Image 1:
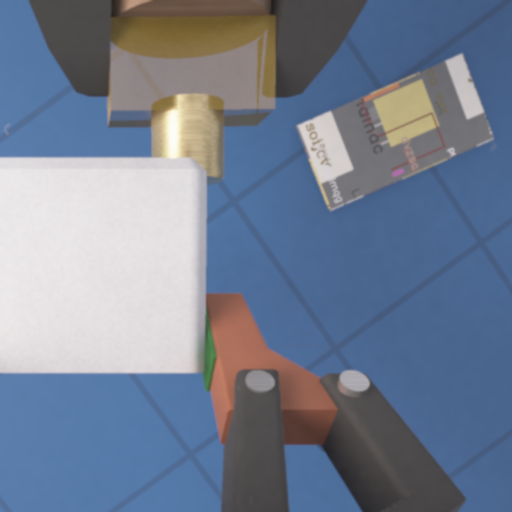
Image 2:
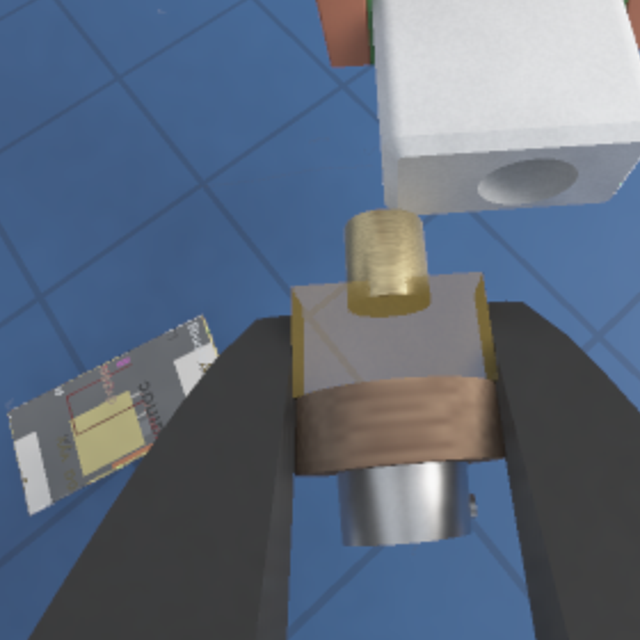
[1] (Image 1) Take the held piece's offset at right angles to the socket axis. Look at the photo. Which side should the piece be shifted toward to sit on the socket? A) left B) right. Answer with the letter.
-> A
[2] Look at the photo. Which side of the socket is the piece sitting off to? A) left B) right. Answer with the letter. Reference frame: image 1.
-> B
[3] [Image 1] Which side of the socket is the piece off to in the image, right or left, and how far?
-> Right, 24.9 mm
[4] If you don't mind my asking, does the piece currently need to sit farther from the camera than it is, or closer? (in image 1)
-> closer
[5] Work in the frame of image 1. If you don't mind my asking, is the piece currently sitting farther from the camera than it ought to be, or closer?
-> farther
